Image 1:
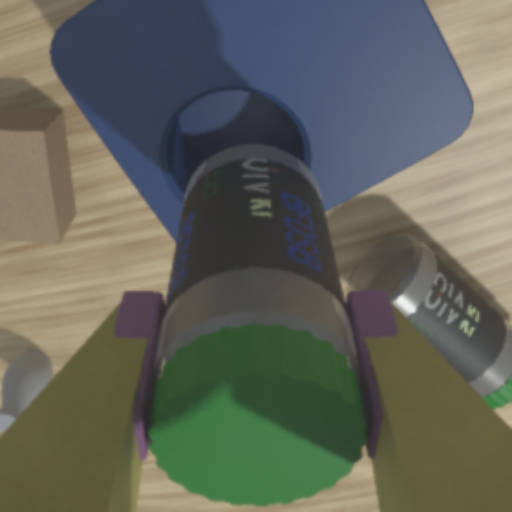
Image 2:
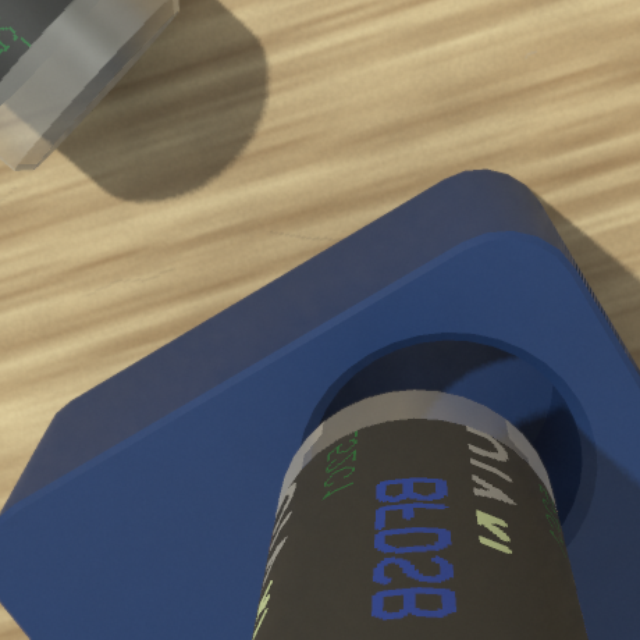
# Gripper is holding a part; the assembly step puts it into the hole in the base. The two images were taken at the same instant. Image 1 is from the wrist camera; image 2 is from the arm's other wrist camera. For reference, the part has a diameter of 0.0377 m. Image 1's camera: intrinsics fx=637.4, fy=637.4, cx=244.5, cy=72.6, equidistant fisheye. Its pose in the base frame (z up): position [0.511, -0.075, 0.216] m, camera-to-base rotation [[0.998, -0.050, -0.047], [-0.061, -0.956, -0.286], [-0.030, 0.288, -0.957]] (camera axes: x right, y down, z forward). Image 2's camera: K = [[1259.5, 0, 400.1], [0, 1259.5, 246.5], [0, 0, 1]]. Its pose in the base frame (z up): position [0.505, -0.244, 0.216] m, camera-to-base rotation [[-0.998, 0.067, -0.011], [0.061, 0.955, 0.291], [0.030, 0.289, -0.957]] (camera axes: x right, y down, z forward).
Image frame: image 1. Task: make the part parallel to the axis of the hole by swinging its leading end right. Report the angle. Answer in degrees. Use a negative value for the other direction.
2

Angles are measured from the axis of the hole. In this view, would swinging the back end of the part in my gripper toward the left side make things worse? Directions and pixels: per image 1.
No

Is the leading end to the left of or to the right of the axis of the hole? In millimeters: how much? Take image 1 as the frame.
6 mm right

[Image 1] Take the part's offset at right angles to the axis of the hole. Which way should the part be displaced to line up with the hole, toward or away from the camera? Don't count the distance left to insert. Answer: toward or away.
toward

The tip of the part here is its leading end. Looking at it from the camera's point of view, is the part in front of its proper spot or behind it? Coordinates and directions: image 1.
behind
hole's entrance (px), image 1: (235, 158)
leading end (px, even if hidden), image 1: (252, 203)
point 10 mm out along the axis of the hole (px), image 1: (233, 173)
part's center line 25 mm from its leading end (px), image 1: (253, 252)
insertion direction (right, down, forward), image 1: [0.03, -0.29, 0.96]
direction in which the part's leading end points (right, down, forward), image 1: [0.00, -0.29, 0.96]
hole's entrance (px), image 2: (447, 473)
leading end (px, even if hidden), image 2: (416, 510)
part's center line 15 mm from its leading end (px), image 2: (417, 568)
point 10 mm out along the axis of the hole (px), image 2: (452, 504)
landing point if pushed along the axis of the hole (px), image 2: (410, 446)
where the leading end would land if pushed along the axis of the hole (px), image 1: (254, 172)

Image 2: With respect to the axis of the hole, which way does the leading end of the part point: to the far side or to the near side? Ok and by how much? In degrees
0°

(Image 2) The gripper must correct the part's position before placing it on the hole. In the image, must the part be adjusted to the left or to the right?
To the right
